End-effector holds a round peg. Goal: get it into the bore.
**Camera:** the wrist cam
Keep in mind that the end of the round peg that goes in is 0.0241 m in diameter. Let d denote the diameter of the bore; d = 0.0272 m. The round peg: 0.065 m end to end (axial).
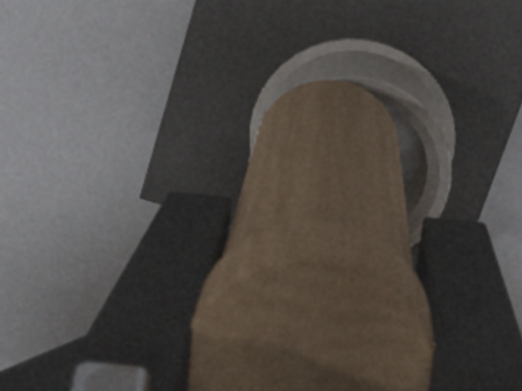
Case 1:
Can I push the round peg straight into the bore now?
No. Move the round peg 4.3 mm to the right and 5.3 mm away from the viewer. Then push it straight in.
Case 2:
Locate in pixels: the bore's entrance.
(350, 174)
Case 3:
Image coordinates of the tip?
(327, 147)
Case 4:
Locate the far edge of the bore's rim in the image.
(343, 245)
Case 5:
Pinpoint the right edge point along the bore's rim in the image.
(427, 181)
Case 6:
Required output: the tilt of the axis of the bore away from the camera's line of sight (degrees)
22.1
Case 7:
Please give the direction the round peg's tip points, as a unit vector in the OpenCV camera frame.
[-0.02, -0.24, 0.97]
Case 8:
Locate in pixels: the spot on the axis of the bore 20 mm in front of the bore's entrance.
(347, 223)
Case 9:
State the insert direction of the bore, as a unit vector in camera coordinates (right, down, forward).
[0.00, -0.23, 0.97]
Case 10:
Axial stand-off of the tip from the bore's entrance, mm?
2.3 mm
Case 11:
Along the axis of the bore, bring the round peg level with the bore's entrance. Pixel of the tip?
(328, 142)
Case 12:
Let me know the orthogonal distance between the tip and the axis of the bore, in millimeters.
6.8
